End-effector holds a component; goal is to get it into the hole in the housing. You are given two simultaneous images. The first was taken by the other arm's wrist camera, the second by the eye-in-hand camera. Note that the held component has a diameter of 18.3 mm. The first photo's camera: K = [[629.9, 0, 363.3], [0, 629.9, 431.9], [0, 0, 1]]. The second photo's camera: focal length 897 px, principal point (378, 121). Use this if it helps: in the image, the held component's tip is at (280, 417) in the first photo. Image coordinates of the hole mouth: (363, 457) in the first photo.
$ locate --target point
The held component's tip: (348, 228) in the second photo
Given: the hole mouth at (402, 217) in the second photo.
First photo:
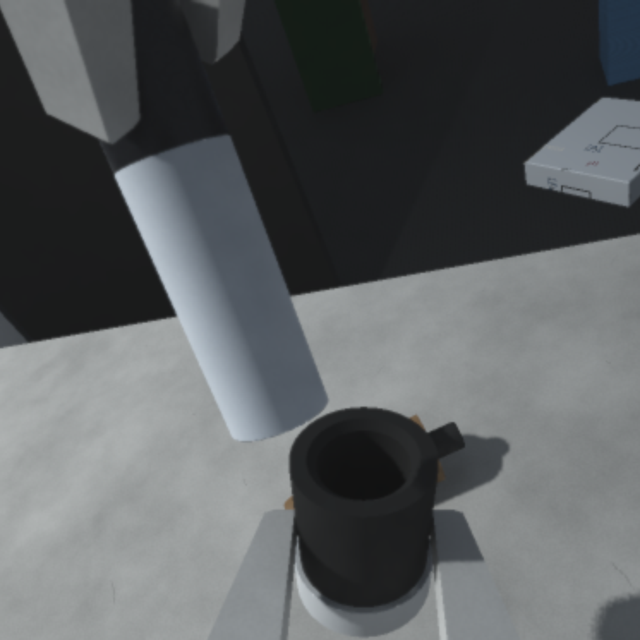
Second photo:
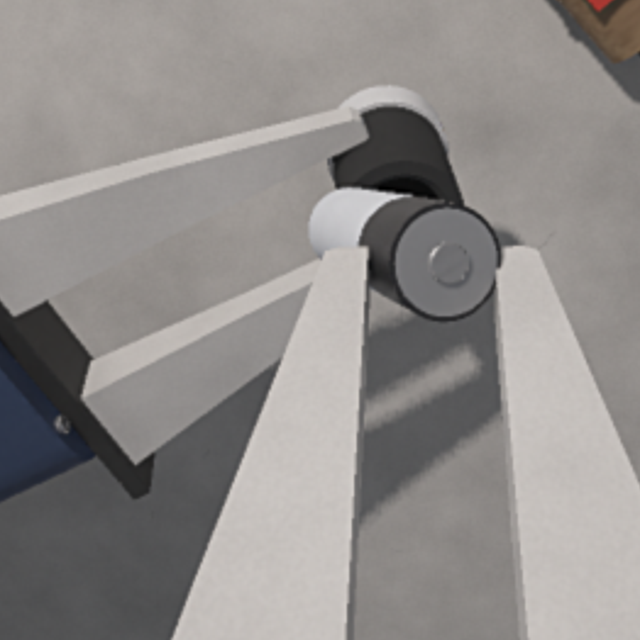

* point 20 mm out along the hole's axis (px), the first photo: (363, 384)
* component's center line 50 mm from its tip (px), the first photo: (158, 120)
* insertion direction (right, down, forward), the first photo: [0.00, 0.71, 0.70]
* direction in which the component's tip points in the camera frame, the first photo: [0.31, 0.87, 0.37]
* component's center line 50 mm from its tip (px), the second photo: (417, 252)
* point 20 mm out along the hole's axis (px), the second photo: (412, 261)
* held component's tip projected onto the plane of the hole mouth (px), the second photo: (343, 186)
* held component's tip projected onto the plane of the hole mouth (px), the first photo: (290, 490)
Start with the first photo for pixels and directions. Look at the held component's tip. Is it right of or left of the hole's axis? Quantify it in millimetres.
left, 15.5 mm
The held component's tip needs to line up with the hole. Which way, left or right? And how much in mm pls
right, 15.5 mm
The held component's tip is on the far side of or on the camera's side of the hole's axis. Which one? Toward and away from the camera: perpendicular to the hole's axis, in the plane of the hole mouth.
camera's side
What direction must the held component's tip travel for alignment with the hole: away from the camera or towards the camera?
away
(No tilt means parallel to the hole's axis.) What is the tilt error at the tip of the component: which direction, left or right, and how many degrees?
Right, 16.5°
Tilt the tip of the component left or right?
Left
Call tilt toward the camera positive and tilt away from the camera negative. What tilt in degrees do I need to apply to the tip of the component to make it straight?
-22.8°
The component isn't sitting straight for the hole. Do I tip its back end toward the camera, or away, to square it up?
Toward
